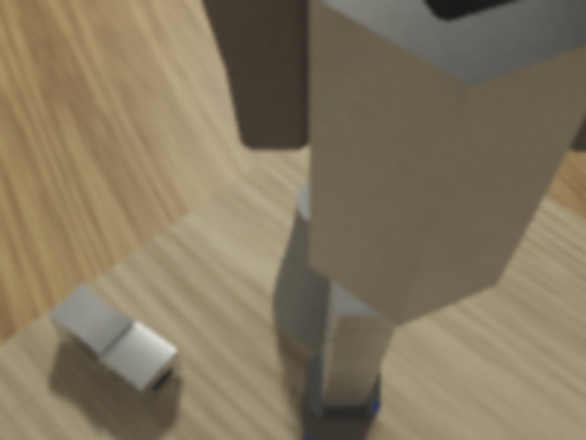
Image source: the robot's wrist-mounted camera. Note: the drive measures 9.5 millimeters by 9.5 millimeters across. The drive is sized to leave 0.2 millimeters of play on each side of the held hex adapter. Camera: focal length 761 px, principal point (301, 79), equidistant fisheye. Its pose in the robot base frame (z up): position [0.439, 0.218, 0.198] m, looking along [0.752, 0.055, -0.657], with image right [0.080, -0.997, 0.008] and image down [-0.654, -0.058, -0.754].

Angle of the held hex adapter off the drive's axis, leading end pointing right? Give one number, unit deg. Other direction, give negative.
+1
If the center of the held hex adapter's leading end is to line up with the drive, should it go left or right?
left
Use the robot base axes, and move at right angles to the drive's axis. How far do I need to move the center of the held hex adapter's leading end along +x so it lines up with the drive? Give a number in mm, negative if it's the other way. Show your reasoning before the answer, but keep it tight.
Move right ≈ -2.8 mm, along [-0.20, -0.98, -0.06]
Move to the far side ≈ 4.4 mm, along [0.95, -0.21, 0.22]
x: -2.8 × -0.2 + 4.4 × 0.95 = 4.7 mm
Answer: +4.7
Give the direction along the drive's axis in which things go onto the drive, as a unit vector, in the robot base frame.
[0.22, 0.02, -0.97]
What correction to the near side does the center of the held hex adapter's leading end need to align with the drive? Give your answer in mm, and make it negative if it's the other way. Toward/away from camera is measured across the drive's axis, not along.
-4.4
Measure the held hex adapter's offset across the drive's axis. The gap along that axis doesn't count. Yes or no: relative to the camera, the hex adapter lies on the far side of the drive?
No
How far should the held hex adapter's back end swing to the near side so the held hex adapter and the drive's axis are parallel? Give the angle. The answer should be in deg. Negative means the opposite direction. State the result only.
+2
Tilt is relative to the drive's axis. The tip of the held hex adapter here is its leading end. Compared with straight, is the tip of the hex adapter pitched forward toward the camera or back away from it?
The tip is pitched forward toward the camera.
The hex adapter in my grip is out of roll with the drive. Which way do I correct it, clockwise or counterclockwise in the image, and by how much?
Clockwise, by 22°.
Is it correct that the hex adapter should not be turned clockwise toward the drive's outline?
No
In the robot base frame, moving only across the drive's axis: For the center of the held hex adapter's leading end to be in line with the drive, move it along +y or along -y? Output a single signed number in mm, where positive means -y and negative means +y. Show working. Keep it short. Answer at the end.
Move right ≈ -2.8 mm, along [-0.20, -0.98, -0.06]
Move to the far side ≈ 4.4 mm, along [0.95, -0.21, 0.22]
y: -2.8 × -0.98 + 4.4 × -0.21 = 1.8 mm
Answer: -1.8
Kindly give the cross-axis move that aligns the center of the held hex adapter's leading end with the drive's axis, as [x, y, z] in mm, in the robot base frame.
[4.8, 1.8, 1.1]
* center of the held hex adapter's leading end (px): (407, 228)
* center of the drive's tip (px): (368, 284)
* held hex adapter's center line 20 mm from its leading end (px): (434, 116)
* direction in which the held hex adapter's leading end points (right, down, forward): [0.01, 0.62, 0.79]
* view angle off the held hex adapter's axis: 28 degrees
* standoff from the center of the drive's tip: 29.7 mm
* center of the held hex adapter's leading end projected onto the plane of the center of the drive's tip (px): (379, 317)
